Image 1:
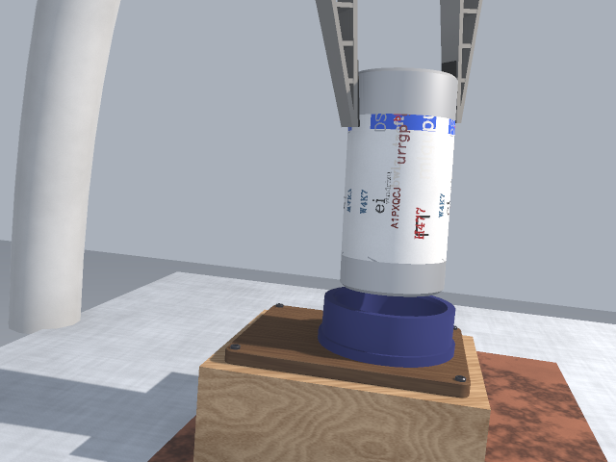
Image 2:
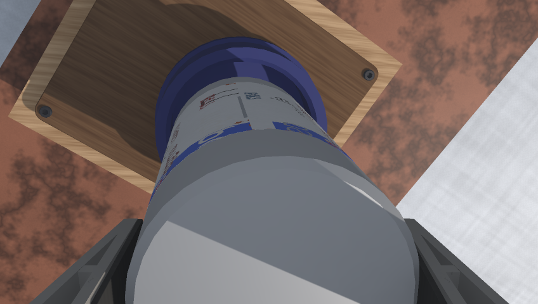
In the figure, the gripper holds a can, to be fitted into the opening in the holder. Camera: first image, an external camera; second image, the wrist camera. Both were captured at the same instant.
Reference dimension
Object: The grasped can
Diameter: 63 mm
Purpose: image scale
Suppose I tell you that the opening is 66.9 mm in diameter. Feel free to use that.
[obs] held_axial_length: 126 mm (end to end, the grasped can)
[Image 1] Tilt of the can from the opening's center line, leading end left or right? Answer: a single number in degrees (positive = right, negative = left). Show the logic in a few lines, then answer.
Leading end at [391, 287]
50 mm back along its center line: [396, 205]
If it were straight, that would be at [399, 205]
The difference has a component of 3.2 px left
At about 1.68 px/mm, that's 3.2 / 1.68 = 1.9 mm
Its tail end leans asin(1.9 / 50) = 2° that way, so its leading end points right
=> 2
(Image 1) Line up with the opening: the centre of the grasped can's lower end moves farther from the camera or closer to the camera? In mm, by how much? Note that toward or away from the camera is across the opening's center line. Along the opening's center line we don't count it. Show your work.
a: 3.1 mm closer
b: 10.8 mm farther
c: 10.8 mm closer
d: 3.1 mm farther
Image 1: leading end at [391, 287], opening at [389, 300]
Image 2: leading end at [241, 146], opening at [243, 134]
Let g be the gap along the axis, d the offset away from image 1's camera, and s the offset to the right in image 1
s ≈ 0.4 mm
In image 1 it looks 8.2 mm out along the axis: 0.97 g + 0.22 d = 8.2
In image 2 it looks 5.0 mm out along the axis: 0.29 g - 0.67 d + 0.68 s = 5.0
Solving: g = 9.2 mm, d = -3.1 mm
=> d
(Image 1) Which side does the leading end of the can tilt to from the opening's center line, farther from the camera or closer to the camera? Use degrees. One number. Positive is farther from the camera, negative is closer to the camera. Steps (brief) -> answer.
If it were straight, the can would be seen about 78° from end-on
It's seen about 80° from end-on
Its tail end leans 80 - 78 = 2° farther from the camera, so its leading end points closer to the camera
=> -2
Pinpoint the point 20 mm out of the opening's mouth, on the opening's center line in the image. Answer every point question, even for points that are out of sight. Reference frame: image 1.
[392, 268]
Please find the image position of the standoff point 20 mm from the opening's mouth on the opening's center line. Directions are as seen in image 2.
[246, 147]
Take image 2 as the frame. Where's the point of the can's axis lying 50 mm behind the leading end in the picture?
[250, 182]
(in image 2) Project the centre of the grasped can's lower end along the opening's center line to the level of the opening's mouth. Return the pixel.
[240, 140]
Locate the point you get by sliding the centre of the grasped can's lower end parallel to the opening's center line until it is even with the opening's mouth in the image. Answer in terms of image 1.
[389, 301]
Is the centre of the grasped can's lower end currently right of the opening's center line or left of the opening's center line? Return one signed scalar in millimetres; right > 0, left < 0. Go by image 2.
-1.9
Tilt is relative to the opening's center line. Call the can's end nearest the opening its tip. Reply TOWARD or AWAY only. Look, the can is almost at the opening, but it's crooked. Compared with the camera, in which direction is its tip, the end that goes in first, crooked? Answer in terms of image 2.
AWAY
